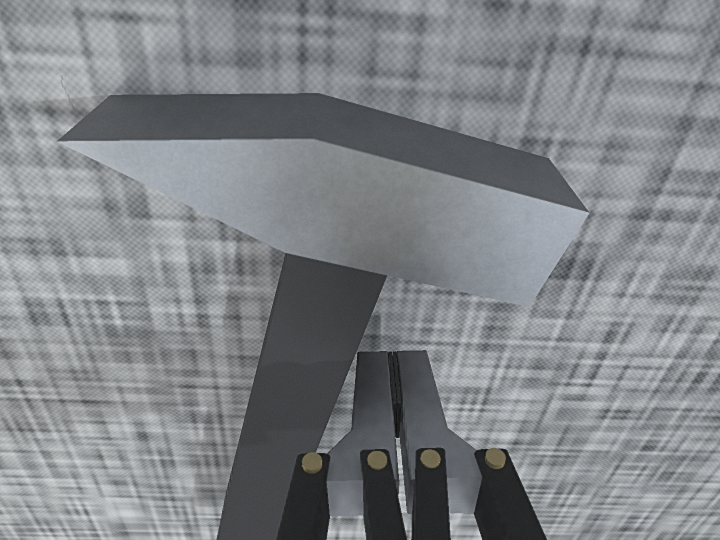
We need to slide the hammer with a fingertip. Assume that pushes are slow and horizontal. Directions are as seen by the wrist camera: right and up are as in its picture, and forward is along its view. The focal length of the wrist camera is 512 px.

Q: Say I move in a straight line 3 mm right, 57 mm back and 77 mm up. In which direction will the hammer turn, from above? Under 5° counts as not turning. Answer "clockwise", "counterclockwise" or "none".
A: counterclockwise

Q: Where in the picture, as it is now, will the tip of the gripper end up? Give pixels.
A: (427, 23)

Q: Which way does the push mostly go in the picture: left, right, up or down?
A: up

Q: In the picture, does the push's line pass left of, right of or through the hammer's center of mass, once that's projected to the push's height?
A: Right of it

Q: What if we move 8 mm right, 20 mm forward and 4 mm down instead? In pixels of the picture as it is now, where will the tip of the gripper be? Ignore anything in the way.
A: (411, 370)
